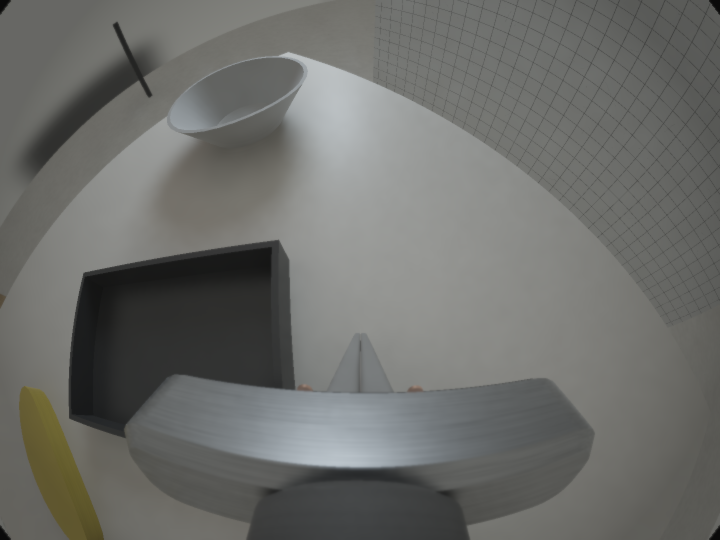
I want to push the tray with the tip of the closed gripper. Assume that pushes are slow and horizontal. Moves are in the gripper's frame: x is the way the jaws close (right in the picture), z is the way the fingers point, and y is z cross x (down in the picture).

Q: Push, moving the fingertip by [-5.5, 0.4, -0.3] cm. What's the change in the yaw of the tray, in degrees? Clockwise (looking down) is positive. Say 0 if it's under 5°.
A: 0

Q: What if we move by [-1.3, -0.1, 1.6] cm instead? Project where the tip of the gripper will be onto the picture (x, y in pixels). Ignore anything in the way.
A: [338, 323]

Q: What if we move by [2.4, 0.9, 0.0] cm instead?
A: [406, 354]

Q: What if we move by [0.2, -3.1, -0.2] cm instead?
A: [365, 283]
